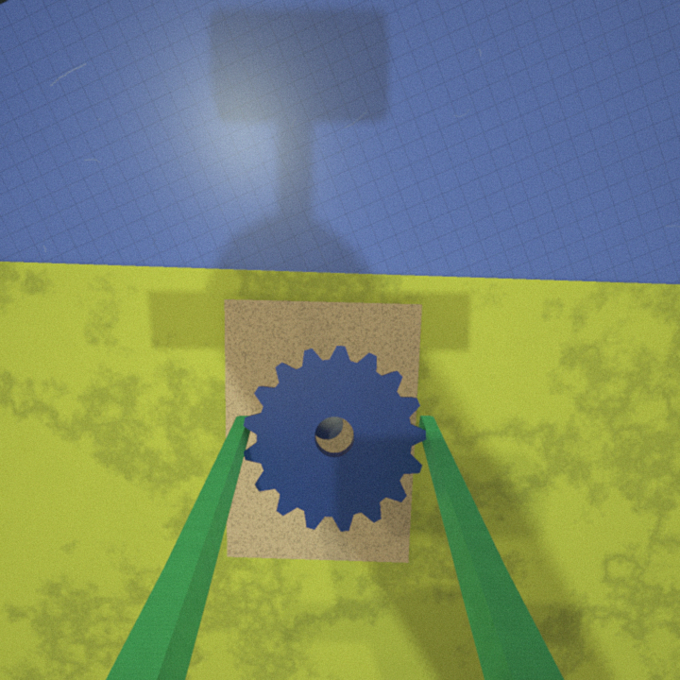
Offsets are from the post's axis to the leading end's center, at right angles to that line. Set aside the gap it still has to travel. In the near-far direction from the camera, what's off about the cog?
It's too far from the camera.
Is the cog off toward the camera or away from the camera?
away from the camera
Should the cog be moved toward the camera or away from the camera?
toward the camera
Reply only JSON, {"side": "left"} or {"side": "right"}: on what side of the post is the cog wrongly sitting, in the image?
{"side": "right"}
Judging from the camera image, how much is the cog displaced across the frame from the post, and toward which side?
2.8 mm toward the right
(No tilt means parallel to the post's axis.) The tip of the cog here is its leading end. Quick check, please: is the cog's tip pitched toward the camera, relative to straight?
No
